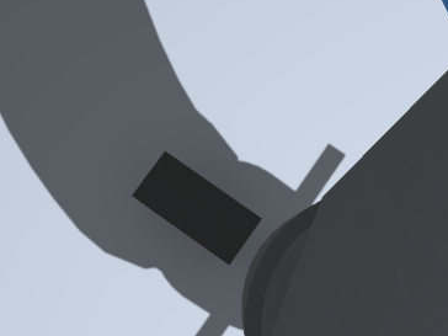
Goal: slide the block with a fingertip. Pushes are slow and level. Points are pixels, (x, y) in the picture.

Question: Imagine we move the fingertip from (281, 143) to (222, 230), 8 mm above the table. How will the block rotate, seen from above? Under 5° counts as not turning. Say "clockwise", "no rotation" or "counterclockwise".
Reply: clockwise
